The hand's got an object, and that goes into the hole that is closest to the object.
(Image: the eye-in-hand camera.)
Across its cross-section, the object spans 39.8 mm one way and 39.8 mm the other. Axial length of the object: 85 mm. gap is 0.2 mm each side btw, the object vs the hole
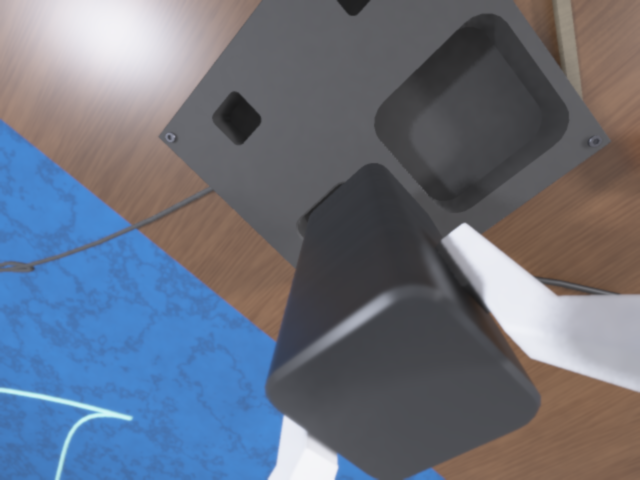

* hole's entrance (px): [343, 229]
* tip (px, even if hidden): [369, 223]
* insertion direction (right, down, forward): [0.11, -0.36, 0.92]
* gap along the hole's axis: 37 mm
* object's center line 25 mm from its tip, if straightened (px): [371, 246]
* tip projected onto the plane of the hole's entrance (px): [367, 200]
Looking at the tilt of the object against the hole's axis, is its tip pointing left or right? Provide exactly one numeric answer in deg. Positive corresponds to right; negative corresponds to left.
-3
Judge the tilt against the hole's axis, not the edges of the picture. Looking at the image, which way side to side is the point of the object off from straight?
Left
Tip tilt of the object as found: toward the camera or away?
As found, the tip is tilted 4° toward the camera.
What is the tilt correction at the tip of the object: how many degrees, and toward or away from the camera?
4° away from the camera
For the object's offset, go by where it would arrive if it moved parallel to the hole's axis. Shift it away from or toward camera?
Away
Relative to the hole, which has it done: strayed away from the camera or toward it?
toward
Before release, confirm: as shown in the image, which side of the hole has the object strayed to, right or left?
Right
